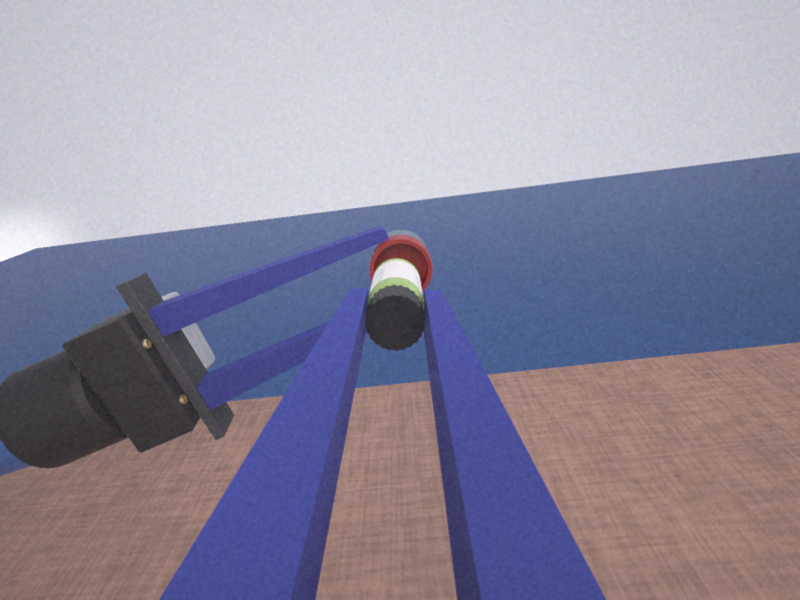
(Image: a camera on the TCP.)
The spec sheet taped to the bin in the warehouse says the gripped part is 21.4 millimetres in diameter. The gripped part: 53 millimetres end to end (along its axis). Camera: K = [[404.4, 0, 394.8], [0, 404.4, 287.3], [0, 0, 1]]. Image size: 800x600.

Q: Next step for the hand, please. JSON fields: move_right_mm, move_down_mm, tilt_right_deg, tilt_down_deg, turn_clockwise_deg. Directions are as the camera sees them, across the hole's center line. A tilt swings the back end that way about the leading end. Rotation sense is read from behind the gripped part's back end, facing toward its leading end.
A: {"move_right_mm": 2.1, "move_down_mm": 0.0, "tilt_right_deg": 0, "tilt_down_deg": 0, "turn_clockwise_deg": 0}

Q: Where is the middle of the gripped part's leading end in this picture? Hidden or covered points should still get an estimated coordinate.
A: (396, 280)

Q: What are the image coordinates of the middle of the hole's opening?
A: (400, 270)

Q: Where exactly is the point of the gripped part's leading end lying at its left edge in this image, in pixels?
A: (377, 280)

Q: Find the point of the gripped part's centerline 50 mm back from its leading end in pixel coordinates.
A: (395, 319)

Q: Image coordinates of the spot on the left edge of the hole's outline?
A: (373, 270)

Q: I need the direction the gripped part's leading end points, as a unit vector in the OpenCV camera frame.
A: [0.01, -0.29, 0.96]

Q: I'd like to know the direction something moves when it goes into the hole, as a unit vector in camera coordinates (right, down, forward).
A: [0.01, -0.30, 0.95]

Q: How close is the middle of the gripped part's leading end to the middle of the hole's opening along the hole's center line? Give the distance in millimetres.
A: Hard to tell from nearly end-on: about 13 to 34 mm. A look from the side would help.

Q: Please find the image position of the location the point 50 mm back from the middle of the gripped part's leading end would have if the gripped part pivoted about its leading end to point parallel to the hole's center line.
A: (395, 320)

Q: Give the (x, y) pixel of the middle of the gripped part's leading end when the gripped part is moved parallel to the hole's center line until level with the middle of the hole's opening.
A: (396, 270)
